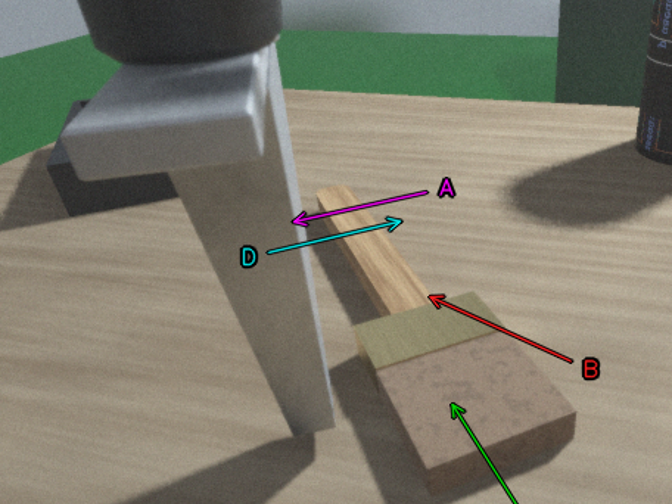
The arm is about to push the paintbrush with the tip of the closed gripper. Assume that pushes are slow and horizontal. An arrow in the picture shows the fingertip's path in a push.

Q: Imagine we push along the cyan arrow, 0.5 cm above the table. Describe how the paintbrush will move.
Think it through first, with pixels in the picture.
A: The push goes from [268, 252] to [400, 221].
In the picture, it goes mostly right.
The center of mass is at [411, 314].
The push's line passes above the center of mass.
Pushing right, above the center of mass, turns it clockwise.
Answer: It slides, and turns clockwise by about 20° (seen from above).
